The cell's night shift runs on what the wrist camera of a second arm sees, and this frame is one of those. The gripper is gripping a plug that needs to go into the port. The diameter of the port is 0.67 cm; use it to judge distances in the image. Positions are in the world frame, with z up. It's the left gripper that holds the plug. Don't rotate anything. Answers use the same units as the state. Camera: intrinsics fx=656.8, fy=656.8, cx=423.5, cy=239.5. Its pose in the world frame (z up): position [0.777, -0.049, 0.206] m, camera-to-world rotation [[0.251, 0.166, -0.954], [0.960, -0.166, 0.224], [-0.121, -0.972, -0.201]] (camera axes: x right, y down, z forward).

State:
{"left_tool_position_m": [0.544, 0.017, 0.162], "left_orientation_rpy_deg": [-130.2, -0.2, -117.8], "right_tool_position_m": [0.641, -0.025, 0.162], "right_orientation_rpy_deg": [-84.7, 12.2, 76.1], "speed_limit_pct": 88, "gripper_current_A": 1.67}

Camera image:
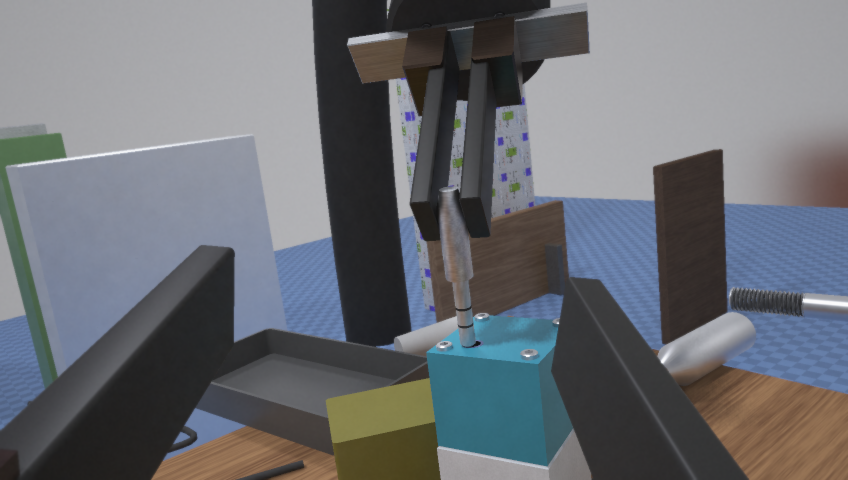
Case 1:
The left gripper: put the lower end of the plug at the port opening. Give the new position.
[0.543, 0.019, 0.162]
